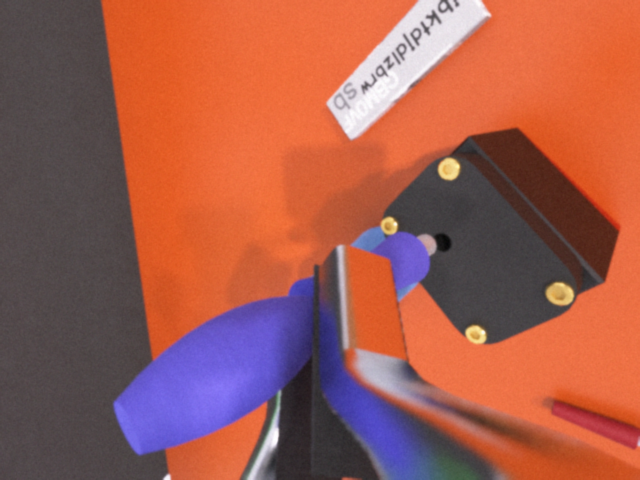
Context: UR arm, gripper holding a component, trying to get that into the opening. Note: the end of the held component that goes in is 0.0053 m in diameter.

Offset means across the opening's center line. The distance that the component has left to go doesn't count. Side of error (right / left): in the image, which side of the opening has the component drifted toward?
Right

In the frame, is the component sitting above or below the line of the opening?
Above

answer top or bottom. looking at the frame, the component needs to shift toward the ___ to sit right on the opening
bottom

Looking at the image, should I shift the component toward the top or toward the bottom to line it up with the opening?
Shift it toward the bottom of the image.
